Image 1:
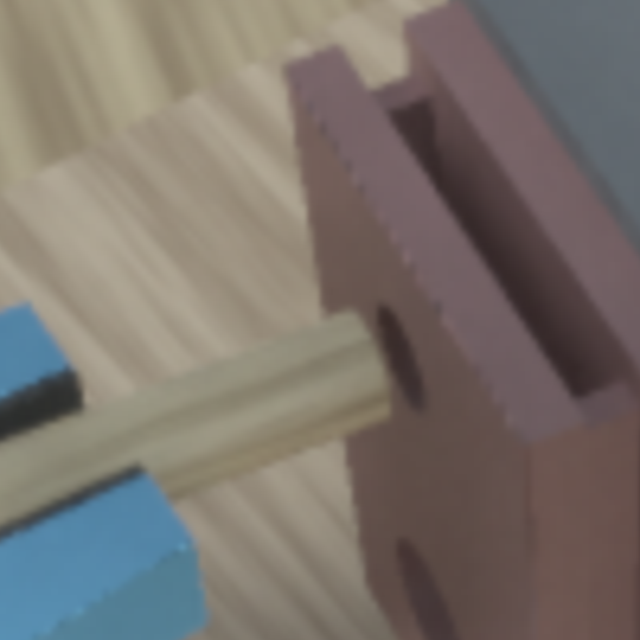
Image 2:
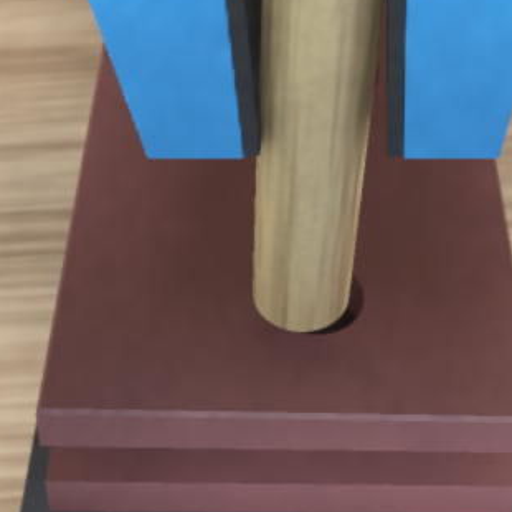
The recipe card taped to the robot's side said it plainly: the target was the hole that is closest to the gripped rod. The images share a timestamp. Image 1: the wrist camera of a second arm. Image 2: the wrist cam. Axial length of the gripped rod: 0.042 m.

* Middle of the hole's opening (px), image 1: (401, 359)
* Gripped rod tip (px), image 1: (367, 364)
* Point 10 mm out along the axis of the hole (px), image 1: (292, 403)
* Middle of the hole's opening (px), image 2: (315, 295)
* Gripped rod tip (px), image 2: (301, 292)
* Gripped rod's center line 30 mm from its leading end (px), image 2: (319, 41)
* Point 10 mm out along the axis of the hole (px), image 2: (323, 223)
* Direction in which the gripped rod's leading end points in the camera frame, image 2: [-0.09, 0.71, 0.70]
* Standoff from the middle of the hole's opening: 4 mm
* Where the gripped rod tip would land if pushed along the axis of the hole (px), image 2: (298, 317)
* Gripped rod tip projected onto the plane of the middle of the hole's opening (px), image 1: (407, 348)
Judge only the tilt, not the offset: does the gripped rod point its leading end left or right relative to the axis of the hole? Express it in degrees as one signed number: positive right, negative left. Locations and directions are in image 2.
+1
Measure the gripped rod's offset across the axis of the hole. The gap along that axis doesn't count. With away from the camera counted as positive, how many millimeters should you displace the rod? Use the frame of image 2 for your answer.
3 mm
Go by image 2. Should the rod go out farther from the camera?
Yes
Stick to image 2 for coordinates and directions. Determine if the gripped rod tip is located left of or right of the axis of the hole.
Left
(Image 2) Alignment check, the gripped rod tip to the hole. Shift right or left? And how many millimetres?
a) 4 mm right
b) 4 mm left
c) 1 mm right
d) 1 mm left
c
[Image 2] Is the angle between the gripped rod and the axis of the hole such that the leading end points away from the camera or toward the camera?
Away
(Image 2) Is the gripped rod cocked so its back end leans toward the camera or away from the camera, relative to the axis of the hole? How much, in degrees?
Toward, 2°
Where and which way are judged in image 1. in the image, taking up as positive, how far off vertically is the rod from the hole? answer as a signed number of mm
+1 mm
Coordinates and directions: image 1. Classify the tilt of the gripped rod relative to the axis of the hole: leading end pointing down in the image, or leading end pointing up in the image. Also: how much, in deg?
Down, 1°
